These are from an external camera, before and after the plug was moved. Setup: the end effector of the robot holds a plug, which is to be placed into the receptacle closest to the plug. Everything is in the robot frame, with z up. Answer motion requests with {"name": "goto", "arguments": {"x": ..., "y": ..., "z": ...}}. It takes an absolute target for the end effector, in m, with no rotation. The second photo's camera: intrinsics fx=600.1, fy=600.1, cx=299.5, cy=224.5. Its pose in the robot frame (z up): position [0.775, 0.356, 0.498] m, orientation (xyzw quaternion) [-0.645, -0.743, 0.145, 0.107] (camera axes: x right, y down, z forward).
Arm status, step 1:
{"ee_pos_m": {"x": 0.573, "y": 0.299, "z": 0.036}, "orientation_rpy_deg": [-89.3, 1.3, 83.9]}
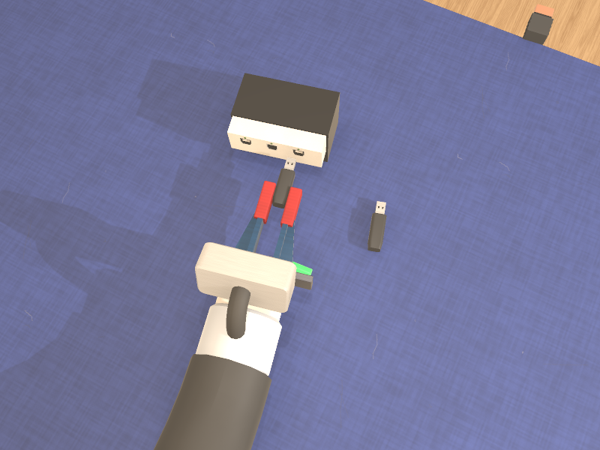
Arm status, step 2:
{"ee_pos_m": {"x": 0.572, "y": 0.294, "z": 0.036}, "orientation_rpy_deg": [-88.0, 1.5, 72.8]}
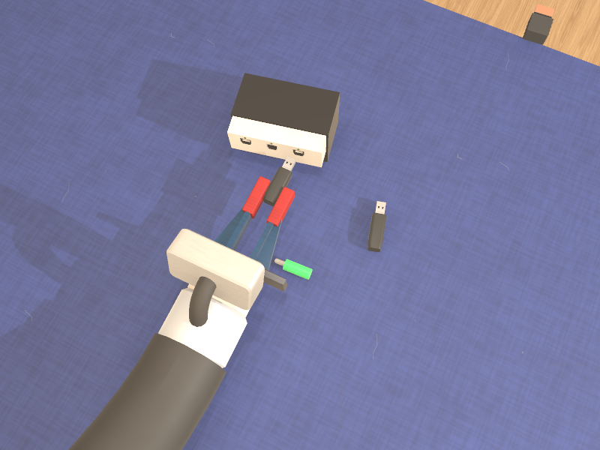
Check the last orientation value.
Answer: [-88.0, 1.5, 72.8]
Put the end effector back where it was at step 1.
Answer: {"name": "goto", "arguments": {"x": 0.573, "y": 0.299, "z": 0.036}}
